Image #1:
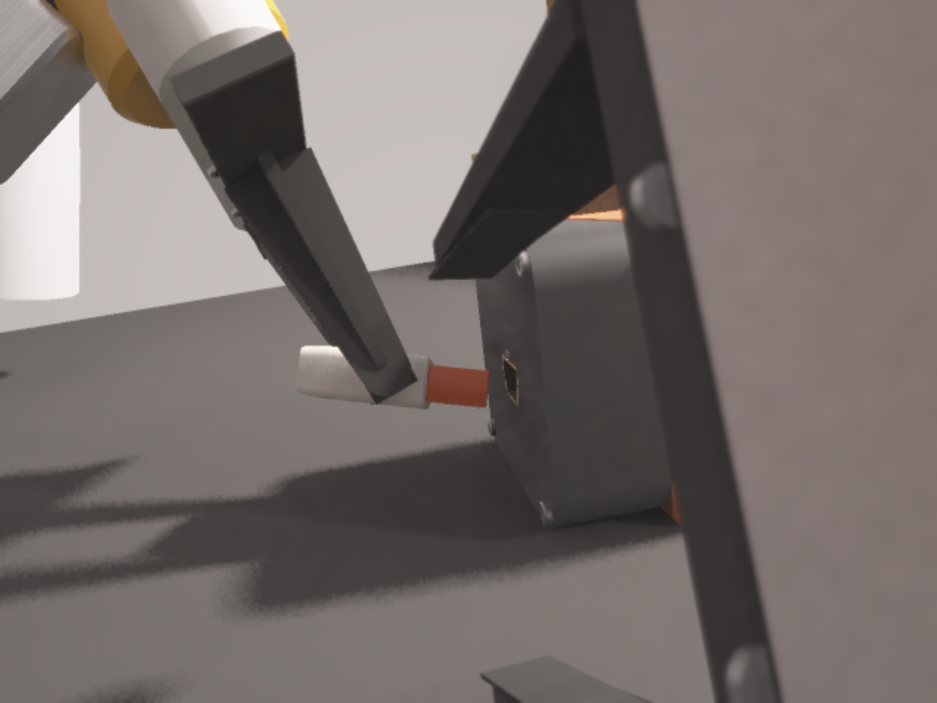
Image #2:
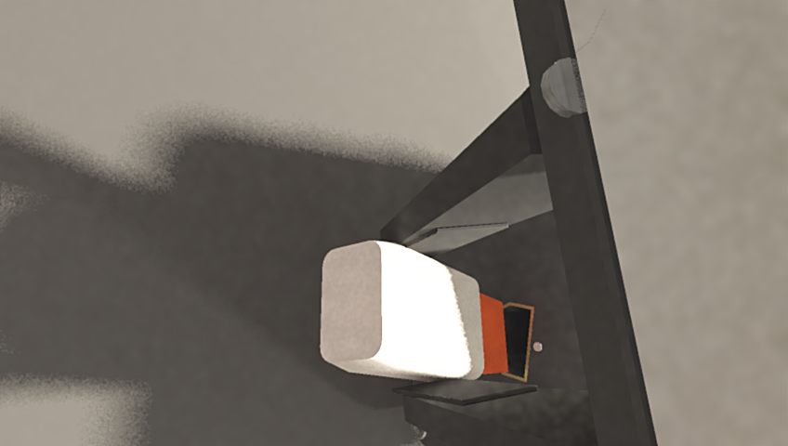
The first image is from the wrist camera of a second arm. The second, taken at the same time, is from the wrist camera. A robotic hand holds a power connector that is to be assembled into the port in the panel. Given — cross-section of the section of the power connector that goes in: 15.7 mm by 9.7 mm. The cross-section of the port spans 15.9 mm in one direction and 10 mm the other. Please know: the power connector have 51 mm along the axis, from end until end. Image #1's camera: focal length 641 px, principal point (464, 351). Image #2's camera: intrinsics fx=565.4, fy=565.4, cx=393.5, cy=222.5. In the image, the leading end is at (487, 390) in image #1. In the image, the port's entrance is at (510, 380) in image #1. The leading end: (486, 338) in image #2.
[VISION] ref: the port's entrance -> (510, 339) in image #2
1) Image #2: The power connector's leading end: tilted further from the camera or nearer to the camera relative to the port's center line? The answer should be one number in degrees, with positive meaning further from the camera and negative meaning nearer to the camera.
+14.9
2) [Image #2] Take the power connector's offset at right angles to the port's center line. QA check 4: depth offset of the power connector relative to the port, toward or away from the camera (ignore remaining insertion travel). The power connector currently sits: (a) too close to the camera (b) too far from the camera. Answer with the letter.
b
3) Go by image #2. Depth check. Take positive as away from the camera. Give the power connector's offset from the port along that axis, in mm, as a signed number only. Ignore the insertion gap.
+1.8
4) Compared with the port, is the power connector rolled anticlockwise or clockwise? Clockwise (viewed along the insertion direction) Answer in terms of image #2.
Anticlockwise
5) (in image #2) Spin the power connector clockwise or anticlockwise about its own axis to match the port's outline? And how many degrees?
Clockwise, 18.4°
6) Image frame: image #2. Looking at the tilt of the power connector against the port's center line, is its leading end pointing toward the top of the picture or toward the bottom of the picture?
Down
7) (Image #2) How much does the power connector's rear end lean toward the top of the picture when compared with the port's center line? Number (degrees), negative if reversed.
+8.7
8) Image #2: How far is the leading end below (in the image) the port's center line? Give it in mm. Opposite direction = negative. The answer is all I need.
-0.6
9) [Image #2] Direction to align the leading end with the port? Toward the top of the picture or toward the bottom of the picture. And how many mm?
Down, 0.6 mm
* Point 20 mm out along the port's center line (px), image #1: (439, 391)
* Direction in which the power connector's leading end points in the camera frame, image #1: [0.99, 0.10, -0.03]
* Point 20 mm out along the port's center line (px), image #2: (452, 344)
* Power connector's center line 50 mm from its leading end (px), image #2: (352, 301)
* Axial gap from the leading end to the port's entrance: 6.7 mm
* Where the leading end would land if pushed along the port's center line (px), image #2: (504, 337)
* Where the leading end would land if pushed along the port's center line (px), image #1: (511, 386)
